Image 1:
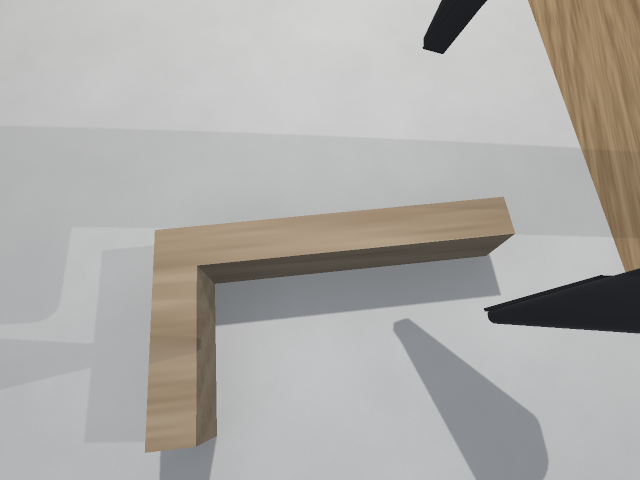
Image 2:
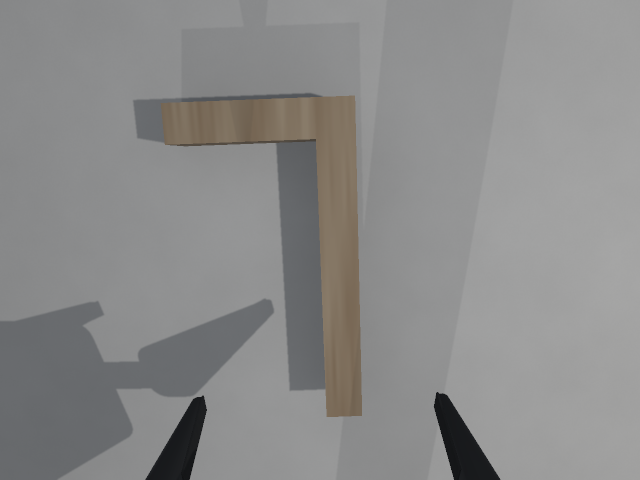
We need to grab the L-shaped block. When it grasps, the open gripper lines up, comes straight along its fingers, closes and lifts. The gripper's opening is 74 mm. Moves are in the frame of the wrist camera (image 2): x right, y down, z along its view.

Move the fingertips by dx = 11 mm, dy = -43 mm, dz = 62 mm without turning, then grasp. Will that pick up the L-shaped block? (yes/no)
yes

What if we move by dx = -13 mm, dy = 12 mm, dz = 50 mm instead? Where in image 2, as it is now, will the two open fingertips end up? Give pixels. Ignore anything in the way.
(206, 388) and (376, 385)

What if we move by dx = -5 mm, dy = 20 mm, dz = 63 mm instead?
(230, 397) and (389, 394)

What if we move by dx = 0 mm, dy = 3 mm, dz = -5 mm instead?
(201, 418) and (438, 414)
